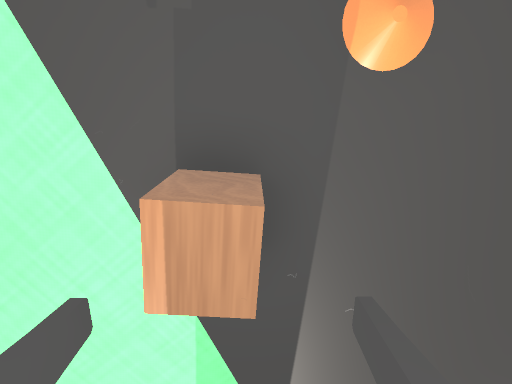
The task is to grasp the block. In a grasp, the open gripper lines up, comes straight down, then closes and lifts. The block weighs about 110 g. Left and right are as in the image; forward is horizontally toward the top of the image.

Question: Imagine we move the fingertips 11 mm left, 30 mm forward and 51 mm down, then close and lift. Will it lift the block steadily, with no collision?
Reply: Yes.

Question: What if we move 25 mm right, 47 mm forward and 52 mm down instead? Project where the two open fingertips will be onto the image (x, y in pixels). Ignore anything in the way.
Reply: [187, 154] and [376, 154]
